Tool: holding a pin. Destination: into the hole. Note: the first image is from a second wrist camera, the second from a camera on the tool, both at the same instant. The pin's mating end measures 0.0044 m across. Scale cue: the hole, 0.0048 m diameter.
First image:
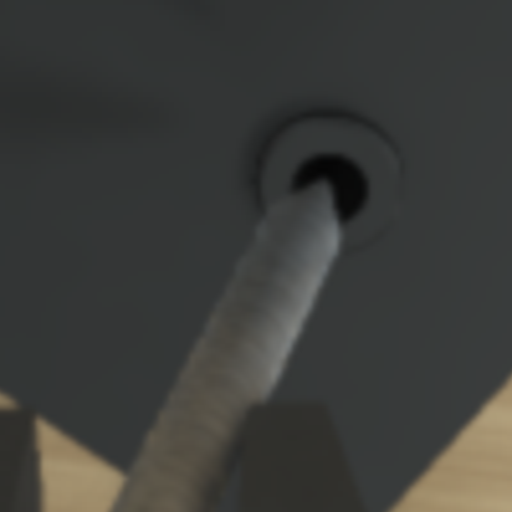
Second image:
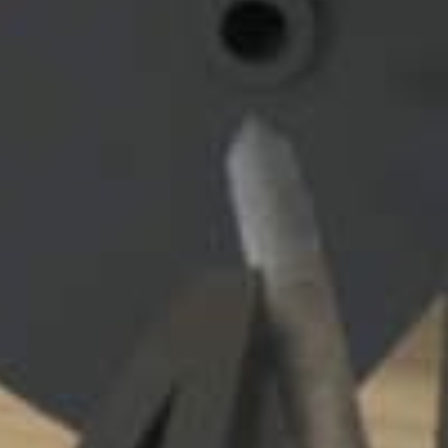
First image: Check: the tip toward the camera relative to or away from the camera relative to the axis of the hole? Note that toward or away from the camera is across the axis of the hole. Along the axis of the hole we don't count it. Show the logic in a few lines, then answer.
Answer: The first image: tip at [323, 187], hole at [329, 189]
The second image: tip at [252, 119], hole at [254, 31]
Let g be the gap along the axis, d the offset away from the first image's camera, and s the offset to the right in the first image
s ≈ -0.4 mm
In the first image it looks -0.1 mm out along the axis: 0.4 g + 0.92 d = -0.1
In the second image it looks 5.7 mm out along the axis: 0.4 g - 0.89 d + 0.23 s = 5.7
Solving: g = 7.2 mm, d = -3.3 mm
=> Toward

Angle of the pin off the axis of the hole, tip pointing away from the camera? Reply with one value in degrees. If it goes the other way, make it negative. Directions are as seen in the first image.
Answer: 1

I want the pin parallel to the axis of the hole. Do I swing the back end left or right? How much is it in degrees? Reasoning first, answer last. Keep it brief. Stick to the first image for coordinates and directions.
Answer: Tip at [323, 187]
30 mm back along its center line: [207, 420]
If it were straight, that would be at [319, 433]
The difference has a component of 112.4 px left
At about 20.16 px/mm, that's 112.4 / 20.16 = 5.6 mm
Its back end leans asin(5.6 / 30) = 11° that way, so its tip points right
=> 11° right
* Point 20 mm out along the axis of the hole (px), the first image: [327, 337]
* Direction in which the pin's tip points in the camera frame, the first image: [0.14, -0.54, 0.83]
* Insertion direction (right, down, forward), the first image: [-0.04, -0.56, 0.83]
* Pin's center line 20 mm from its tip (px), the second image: [285, 260]
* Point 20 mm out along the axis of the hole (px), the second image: [225, 158]
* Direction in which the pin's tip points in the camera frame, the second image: [-0.23, -0.56, 0.80]
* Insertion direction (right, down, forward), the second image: [-0.04, -0.56, 0.83]
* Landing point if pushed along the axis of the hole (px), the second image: [262, 76]
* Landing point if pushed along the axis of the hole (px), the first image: [324, 138]

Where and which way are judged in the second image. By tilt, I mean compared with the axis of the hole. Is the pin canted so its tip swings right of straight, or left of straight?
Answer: Left

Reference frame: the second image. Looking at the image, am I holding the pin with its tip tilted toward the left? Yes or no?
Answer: Yes
